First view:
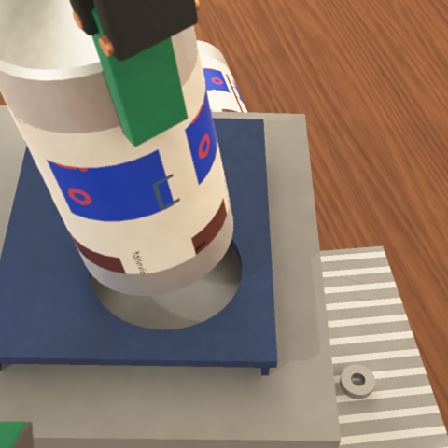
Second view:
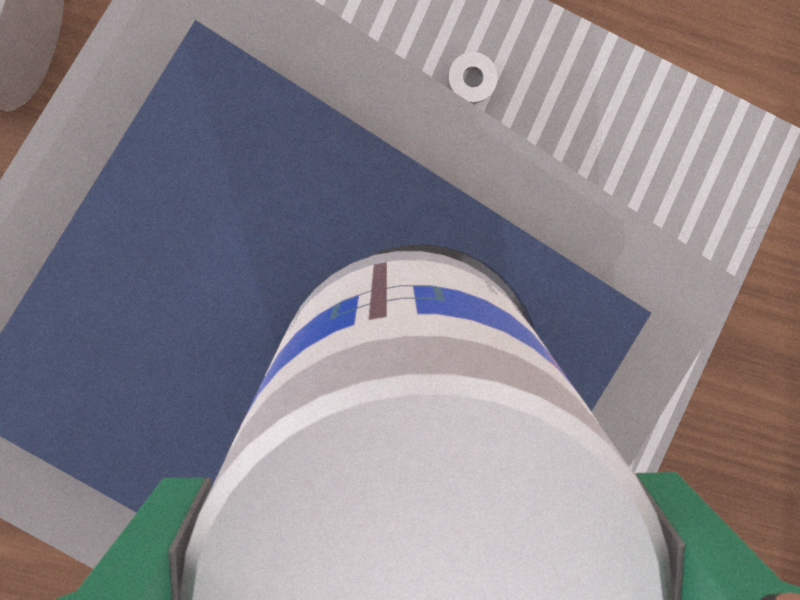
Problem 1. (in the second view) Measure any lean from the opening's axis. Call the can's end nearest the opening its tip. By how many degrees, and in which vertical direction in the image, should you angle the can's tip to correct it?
9.2° down
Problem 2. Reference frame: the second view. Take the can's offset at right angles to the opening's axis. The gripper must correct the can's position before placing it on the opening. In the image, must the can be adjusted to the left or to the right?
To the right
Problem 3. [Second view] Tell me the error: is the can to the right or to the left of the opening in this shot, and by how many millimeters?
To the left, 5.4 millimeters
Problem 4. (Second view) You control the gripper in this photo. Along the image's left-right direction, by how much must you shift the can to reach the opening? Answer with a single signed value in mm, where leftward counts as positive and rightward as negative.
-5.4 mm
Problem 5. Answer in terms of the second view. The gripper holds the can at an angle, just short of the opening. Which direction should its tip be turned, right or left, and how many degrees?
Left, 5.2 degrees
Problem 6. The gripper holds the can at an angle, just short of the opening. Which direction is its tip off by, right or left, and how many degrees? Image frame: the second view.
Right, 5.2 degrees
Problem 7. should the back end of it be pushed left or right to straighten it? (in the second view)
right
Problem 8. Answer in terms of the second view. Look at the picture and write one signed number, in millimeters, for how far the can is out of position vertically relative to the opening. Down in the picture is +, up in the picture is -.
+0.7 mm
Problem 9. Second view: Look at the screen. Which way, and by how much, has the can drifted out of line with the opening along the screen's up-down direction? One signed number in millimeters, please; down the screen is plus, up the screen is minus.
+0.7 mm
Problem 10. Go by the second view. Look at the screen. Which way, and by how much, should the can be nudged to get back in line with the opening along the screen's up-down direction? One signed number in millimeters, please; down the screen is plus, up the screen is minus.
-0.7 mm
